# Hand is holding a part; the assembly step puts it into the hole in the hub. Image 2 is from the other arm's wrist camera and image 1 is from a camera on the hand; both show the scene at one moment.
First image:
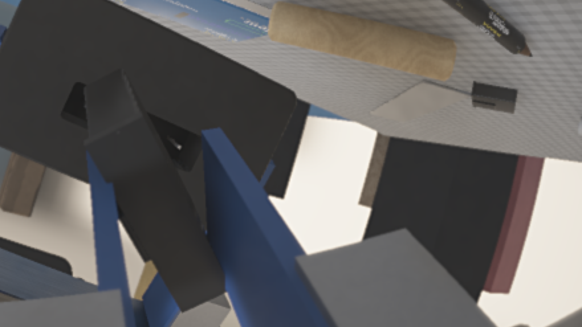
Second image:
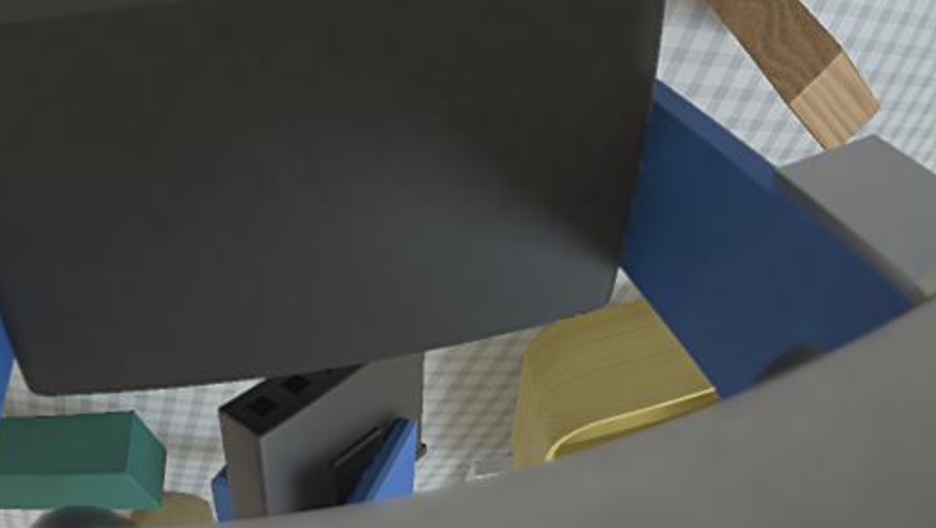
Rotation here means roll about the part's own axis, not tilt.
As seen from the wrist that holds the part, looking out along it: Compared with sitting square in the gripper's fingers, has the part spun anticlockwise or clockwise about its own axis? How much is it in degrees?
Anticlockwise, 20.0°
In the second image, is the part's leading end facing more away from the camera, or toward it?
Toward
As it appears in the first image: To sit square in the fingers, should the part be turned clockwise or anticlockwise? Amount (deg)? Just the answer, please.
Clockwise, 20.0°
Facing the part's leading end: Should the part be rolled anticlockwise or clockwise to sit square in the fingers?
Anticlockwise
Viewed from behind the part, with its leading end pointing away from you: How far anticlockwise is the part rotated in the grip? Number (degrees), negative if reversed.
+20.0
